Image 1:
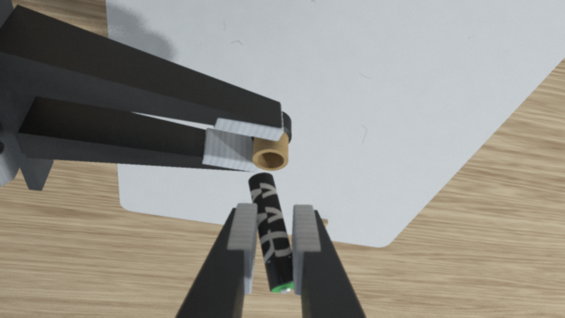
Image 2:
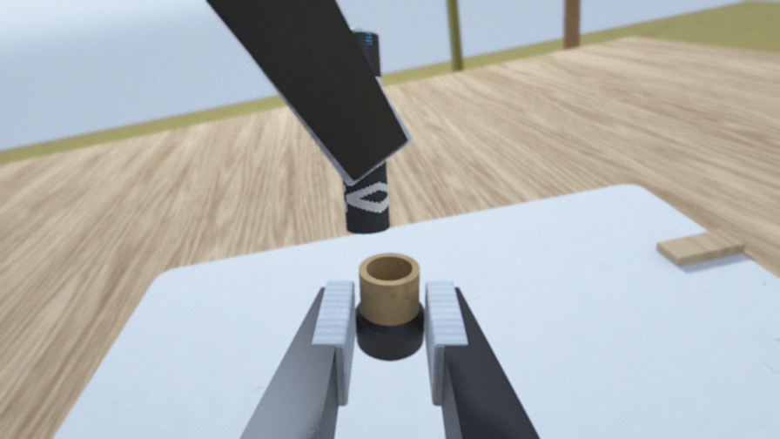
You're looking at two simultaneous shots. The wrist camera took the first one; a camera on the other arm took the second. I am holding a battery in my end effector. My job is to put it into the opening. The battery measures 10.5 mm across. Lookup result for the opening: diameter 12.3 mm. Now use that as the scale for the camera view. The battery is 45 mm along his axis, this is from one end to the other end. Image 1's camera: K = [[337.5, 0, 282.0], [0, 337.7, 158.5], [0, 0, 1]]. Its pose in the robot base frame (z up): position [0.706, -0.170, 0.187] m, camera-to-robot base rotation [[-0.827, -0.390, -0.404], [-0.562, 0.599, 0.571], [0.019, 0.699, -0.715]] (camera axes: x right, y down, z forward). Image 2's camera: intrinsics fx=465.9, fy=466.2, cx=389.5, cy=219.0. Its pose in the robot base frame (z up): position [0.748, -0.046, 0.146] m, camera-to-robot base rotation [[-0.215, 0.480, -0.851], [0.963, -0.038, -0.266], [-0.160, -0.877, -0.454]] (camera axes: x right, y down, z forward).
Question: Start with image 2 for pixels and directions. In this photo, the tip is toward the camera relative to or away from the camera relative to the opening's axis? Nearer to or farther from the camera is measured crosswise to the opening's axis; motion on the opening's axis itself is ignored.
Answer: toward
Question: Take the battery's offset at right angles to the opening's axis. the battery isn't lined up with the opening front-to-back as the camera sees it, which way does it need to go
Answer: back, away from the camera
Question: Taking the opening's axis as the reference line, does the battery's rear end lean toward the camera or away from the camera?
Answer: away
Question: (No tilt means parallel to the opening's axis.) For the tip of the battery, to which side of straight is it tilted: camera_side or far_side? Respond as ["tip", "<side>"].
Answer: ["tip", "camera_side"]
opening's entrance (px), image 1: (270,160)
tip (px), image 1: (260,178)
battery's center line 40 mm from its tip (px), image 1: (282,276)
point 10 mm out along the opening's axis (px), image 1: (269,179)
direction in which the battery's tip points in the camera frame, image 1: [-0.22, -0.80, 0.55]
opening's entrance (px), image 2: (389,268)
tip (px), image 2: (368,229)
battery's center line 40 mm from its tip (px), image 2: (356,54)
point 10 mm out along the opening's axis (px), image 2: (388,234)
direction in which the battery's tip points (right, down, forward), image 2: [0.06, 0.98, 0.21]
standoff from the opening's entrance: 14 mm
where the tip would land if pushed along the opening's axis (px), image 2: (370,279)
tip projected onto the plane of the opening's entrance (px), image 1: (262,151)
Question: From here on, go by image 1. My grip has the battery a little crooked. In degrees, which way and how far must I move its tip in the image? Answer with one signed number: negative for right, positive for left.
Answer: -14°
